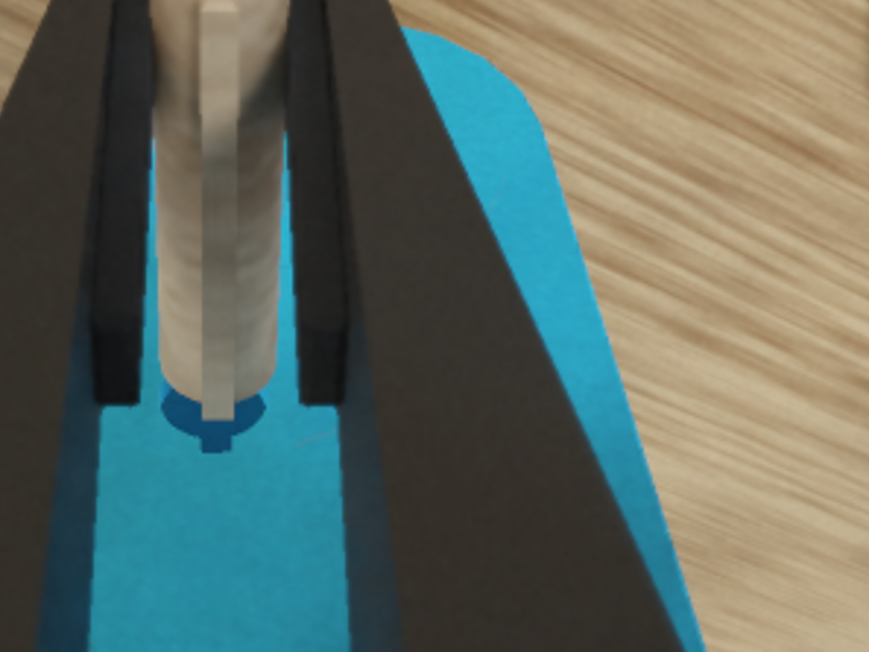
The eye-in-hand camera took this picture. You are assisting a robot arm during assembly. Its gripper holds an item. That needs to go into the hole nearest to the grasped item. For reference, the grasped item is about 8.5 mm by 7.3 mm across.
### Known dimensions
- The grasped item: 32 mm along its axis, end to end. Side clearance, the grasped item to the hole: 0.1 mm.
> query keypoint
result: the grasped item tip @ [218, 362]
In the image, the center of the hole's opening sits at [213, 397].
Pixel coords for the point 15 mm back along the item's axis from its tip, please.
[218, 190]
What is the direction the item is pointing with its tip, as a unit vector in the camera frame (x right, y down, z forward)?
[0.00, 0.77, 0.64]
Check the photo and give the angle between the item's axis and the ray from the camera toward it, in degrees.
41
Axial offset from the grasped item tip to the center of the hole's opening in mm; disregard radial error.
10.1 mm
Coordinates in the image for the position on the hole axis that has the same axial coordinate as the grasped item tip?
[213, 291]
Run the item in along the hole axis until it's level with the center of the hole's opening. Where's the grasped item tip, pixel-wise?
[218, 468]
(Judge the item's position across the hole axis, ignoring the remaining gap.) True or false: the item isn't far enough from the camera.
True
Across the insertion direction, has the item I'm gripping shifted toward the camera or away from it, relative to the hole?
It has shifted toward the camera.
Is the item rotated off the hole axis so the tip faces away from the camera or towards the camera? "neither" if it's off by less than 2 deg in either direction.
Away
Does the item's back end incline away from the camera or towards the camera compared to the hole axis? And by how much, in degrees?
3 deg towards
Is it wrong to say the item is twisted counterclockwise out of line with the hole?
Yes
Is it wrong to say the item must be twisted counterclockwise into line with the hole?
No
